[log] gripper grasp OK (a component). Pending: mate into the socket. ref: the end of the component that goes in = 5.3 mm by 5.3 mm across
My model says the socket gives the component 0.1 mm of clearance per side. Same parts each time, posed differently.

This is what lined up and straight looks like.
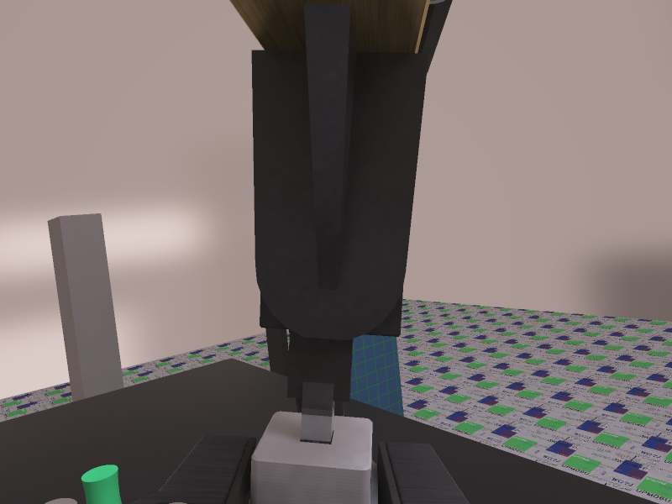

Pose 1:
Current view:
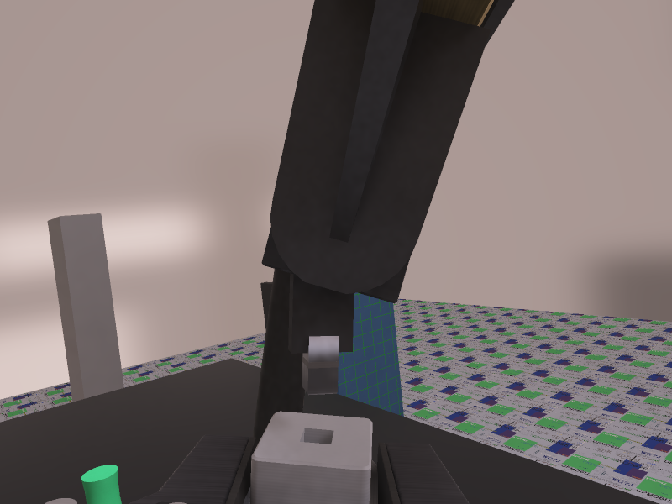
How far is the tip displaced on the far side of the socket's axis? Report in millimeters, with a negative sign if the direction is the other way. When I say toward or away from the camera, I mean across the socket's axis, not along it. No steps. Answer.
0
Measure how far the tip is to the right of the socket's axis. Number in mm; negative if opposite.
0
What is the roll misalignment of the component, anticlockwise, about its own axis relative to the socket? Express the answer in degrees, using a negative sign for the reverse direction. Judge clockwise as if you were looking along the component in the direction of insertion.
20
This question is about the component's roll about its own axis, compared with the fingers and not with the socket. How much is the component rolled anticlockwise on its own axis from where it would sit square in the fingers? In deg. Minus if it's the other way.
20
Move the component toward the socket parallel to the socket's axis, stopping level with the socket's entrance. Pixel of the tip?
(317, 435)

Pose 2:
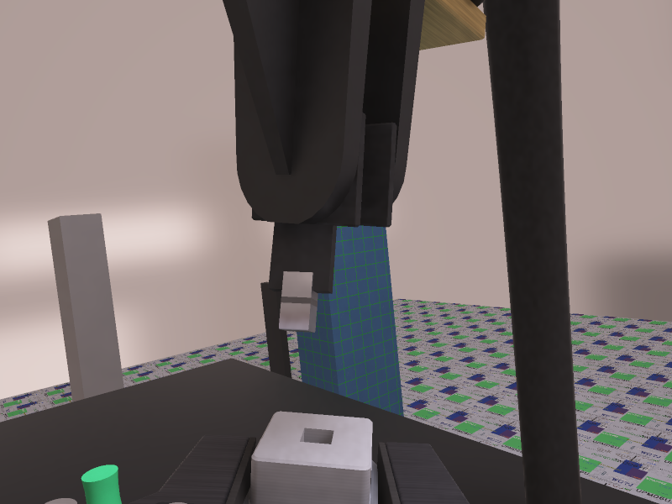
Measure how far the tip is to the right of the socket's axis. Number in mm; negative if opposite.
-4
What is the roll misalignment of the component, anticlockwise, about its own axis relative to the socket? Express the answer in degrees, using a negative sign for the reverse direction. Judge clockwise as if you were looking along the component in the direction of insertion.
-6
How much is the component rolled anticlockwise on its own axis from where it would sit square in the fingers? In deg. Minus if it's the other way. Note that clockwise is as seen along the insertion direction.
26
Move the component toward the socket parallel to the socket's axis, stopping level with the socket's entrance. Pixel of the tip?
(293, 435)

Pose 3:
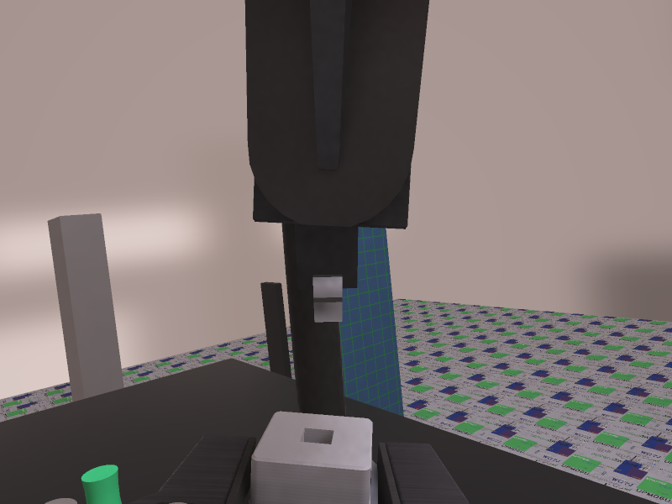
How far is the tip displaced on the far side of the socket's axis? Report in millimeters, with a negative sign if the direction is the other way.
9
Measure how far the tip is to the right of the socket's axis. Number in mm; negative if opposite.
1
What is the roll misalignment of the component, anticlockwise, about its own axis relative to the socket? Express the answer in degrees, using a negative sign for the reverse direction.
6
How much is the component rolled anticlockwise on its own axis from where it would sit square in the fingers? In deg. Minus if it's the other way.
6
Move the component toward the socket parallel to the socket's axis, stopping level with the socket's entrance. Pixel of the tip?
(323, 414)

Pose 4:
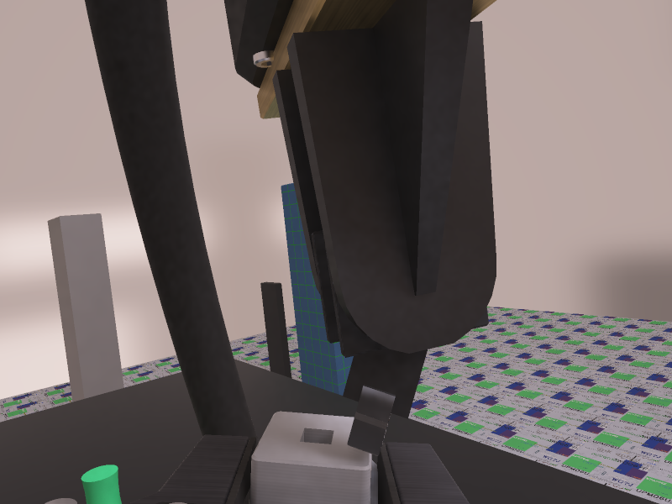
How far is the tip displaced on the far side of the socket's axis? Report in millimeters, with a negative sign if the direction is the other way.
-7
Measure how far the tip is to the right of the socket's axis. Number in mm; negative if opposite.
8
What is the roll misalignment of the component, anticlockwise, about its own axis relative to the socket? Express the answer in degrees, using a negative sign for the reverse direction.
-8
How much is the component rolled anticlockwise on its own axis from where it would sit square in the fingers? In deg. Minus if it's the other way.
-27
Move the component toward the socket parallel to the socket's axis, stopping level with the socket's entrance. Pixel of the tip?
(364, 457)

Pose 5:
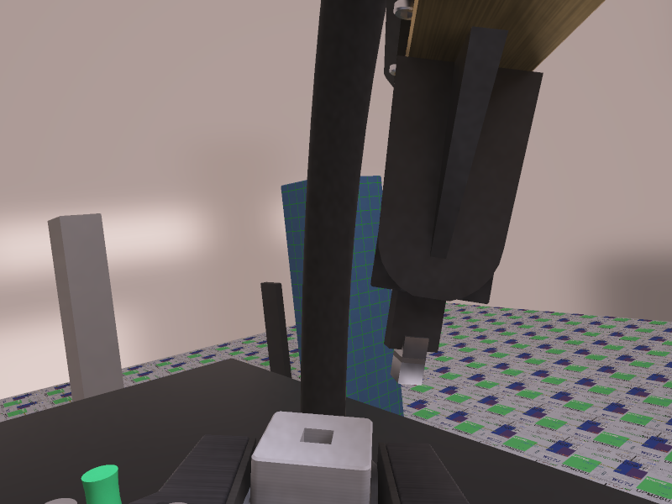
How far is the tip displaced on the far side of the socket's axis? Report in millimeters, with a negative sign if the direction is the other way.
19
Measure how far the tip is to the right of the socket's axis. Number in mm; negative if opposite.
16
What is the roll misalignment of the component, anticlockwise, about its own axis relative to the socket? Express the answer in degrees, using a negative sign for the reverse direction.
17
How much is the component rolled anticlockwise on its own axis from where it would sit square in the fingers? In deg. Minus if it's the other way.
17
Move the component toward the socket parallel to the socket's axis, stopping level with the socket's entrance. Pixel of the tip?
(404, 402)

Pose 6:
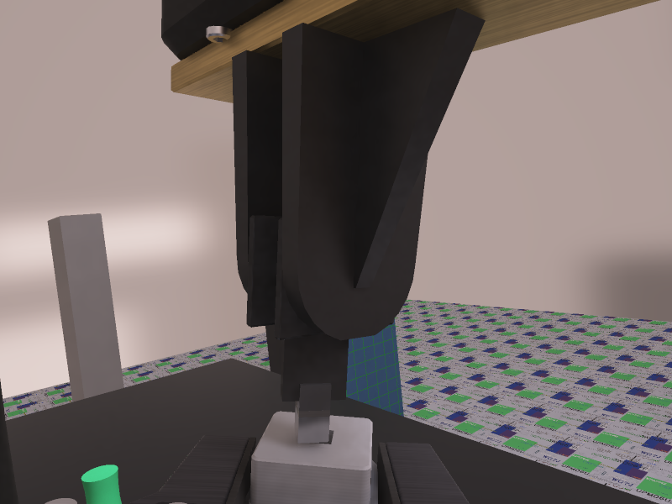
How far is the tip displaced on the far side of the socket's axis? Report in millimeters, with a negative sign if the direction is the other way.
-2
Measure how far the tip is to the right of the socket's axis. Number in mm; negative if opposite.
-1
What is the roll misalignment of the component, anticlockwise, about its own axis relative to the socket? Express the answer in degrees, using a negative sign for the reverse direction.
16
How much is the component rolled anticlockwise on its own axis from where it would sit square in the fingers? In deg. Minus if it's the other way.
-26
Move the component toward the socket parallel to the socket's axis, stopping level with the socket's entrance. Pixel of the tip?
(310, 441)

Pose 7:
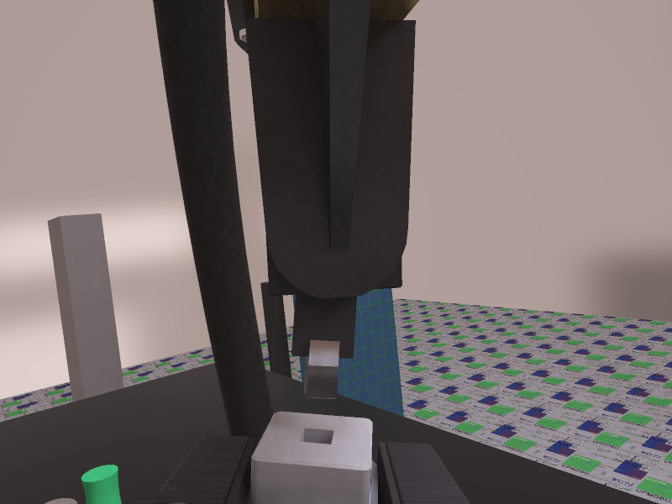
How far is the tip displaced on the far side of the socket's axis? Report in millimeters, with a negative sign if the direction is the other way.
1
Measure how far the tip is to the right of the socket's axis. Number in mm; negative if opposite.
0
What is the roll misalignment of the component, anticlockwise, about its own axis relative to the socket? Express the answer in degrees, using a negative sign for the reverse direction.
13
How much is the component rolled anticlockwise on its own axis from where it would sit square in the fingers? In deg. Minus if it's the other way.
0
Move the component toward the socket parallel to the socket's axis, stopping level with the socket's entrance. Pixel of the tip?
(317, 432)
